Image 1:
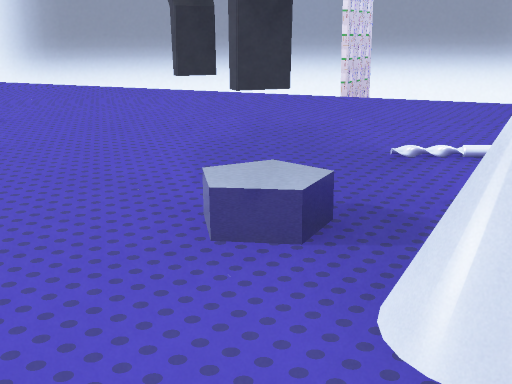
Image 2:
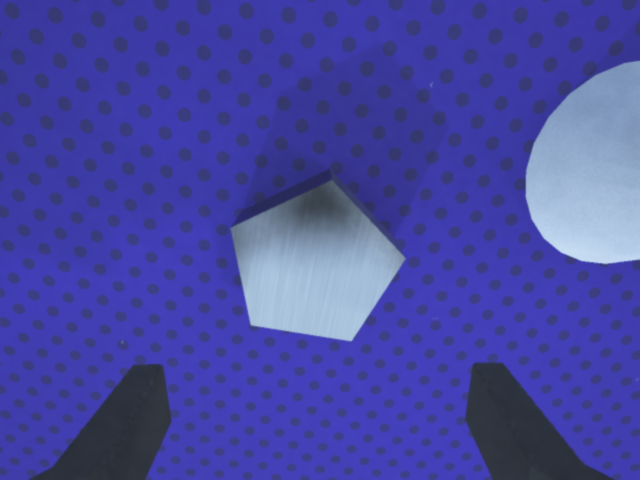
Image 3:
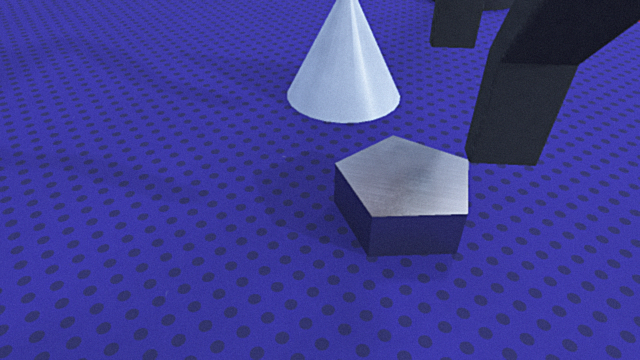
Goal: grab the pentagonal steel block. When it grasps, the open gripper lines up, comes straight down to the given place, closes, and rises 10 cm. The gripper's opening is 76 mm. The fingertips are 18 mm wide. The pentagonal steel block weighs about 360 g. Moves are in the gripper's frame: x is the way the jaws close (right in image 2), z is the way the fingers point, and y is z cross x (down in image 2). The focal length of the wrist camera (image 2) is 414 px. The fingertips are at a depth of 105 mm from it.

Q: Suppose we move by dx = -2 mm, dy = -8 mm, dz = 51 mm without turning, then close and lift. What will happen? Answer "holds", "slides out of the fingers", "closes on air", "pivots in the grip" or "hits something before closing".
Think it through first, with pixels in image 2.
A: Open fingertips: (207, 281) and (416, 280)
Their height above the table: 9 mm
Way in: clear.
The fingers overlap it by 13 mm from their tips.
Width at the pads: 50 mm
Once gripped, the pads press on it about 20° from head-on.
Weight: about 360 g
Center of mass: (314, 257), 10 mm horizontally from the middle of where it's gripped
The pads can hold that.
Answer: holds
